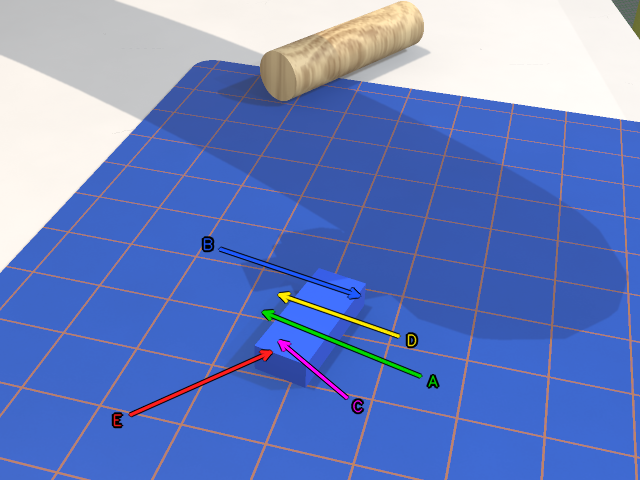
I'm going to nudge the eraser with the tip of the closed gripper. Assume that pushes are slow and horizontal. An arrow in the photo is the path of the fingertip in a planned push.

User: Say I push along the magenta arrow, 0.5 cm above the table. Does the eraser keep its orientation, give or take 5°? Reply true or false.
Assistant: false
